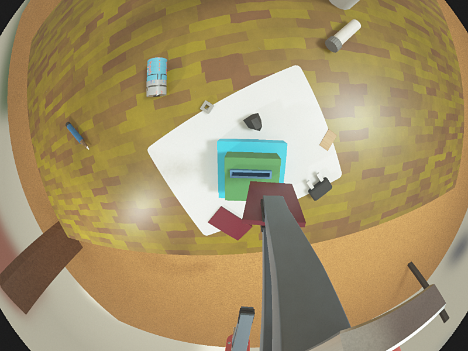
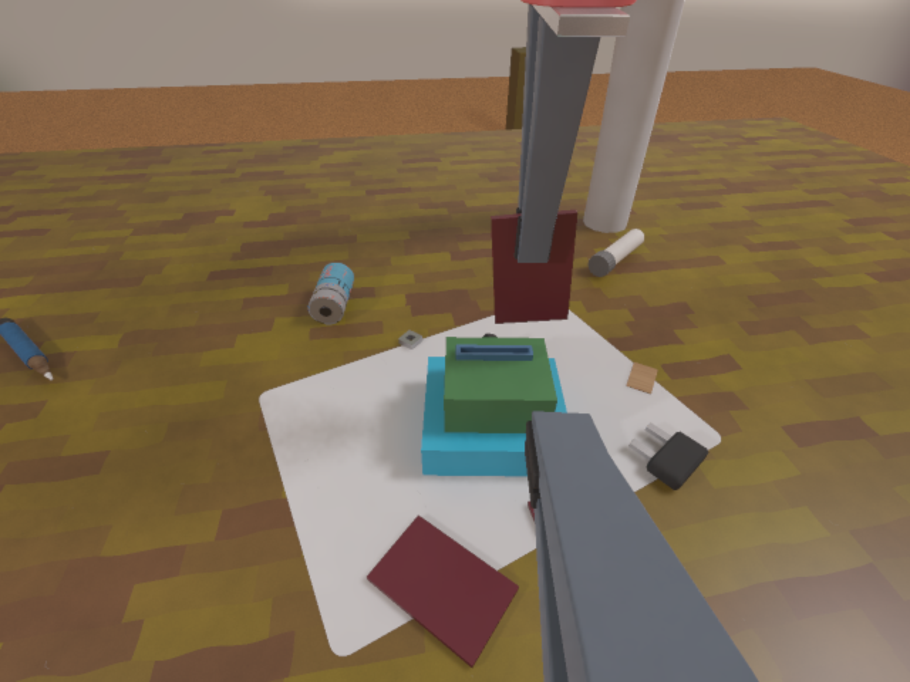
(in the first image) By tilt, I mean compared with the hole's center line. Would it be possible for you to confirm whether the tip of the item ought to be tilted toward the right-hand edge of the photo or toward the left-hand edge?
It ought to be tilted toward the left-hand edge.
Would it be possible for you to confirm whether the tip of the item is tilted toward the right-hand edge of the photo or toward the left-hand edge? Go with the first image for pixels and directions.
It is tilted toward the right-hand edge.
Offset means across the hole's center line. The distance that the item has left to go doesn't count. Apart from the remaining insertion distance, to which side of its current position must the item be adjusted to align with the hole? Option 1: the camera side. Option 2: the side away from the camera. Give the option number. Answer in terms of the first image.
1
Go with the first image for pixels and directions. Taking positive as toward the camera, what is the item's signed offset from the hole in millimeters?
-5.8 mm
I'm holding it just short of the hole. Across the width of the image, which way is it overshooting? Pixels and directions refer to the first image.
To the right.
